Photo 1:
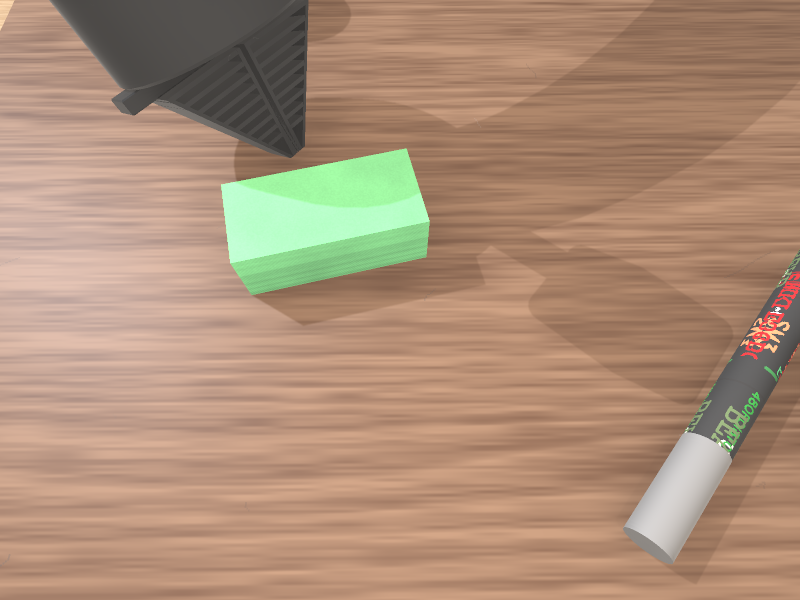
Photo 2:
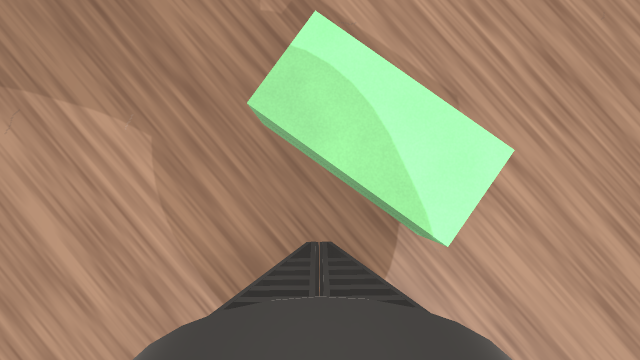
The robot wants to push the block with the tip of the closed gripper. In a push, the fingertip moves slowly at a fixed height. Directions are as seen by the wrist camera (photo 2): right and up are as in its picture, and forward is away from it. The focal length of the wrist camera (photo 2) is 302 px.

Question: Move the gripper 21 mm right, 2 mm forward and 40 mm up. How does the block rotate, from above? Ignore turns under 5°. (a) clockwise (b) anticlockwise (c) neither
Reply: b
